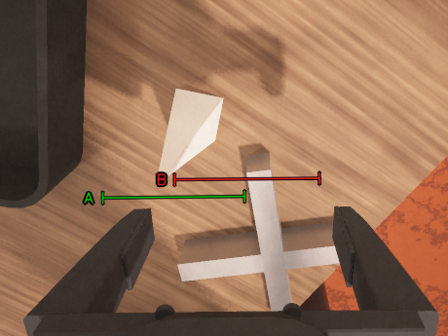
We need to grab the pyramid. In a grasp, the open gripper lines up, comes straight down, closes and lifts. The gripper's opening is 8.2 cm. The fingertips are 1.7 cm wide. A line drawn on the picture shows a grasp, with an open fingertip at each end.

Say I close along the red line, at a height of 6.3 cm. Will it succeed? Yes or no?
No
